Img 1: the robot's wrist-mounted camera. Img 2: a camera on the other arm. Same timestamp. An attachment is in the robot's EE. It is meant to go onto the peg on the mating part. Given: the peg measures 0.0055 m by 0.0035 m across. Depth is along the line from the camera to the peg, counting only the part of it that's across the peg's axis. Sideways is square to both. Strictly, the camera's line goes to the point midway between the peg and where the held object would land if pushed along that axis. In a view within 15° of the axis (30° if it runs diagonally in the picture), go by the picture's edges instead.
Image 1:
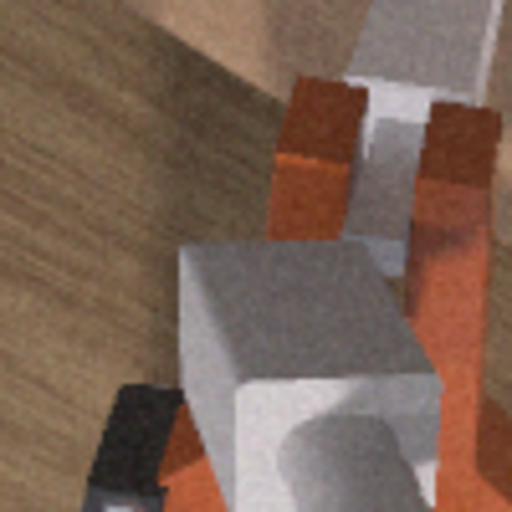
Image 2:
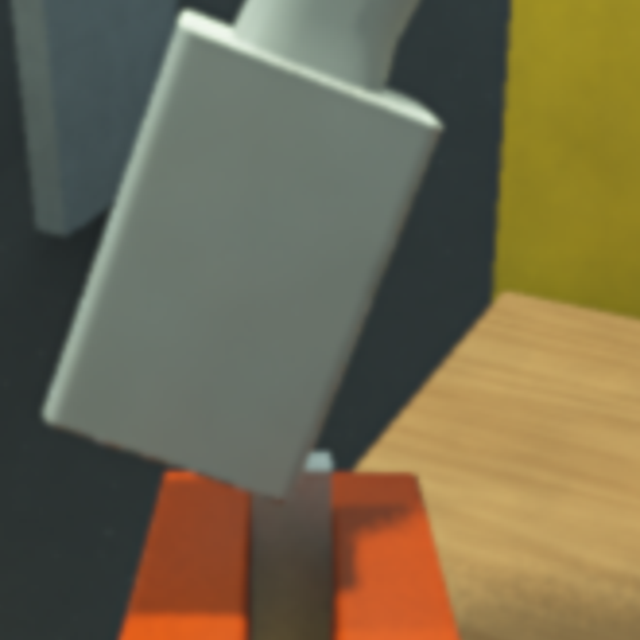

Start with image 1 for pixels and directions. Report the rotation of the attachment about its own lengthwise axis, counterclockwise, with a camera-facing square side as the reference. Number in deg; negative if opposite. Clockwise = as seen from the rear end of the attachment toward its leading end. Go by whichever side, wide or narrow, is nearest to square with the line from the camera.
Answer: -23
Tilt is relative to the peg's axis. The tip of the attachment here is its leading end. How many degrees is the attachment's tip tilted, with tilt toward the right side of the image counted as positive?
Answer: -20°
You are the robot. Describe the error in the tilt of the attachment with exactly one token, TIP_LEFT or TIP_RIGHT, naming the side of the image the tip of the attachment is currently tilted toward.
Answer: TIP_LEFT
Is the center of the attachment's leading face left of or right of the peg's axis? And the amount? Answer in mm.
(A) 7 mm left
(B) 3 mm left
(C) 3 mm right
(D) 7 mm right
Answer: A
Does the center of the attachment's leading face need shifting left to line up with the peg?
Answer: no
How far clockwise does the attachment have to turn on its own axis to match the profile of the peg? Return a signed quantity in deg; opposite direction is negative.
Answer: 1
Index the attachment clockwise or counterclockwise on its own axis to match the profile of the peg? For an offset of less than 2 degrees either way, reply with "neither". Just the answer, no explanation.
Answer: neither
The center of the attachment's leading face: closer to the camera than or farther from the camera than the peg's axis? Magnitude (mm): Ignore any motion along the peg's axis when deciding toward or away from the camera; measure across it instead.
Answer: farther, 7 mm
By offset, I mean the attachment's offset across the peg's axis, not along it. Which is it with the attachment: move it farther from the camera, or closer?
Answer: Move it closer to the camera, 7 mm.
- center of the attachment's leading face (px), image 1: (272, 315)
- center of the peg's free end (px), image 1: (372, 255)
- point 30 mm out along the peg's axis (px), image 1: (326, 419)
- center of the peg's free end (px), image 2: (291, 462)
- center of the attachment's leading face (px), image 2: (171, 430)
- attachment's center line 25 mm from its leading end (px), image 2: (308, 62)
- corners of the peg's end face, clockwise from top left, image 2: (251, 454), (329, 453), (332, 470), (251, 471)
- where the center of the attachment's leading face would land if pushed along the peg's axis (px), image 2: (173, 489)
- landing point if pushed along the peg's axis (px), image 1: (279, 295)
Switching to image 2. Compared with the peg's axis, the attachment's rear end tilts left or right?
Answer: right
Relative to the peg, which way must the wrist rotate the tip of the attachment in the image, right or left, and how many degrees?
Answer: Right, 21 degrees
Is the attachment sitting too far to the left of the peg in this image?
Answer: Yes
